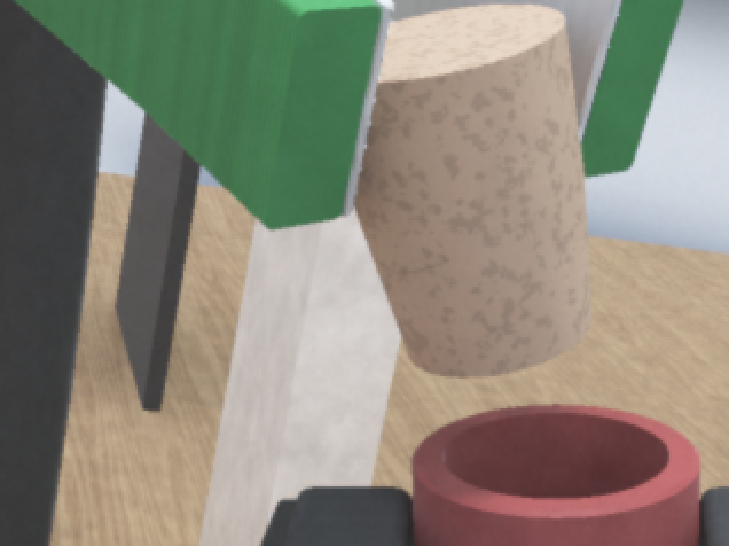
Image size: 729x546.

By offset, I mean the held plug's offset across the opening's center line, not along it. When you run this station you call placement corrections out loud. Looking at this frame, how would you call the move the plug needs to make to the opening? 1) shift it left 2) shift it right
2
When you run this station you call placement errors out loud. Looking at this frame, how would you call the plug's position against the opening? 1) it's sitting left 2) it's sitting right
1
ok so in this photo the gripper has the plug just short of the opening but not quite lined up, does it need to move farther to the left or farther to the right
farther to the right
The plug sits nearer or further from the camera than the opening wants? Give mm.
Nearer, 1 mm.
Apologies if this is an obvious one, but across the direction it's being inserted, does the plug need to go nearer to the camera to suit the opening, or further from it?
further
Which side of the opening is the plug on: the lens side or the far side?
the lens side
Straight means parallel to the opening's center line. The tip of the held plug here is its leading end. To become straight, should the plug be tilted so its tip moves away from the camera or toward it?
It should be tilted so its tip moves toward the camera.
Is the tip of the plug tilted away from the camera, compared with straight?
Yes
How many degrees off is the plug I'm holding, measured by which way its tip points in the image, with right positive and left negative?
10°
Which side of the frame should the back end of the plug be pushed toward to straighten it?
Right
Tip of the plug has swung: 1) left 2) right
2
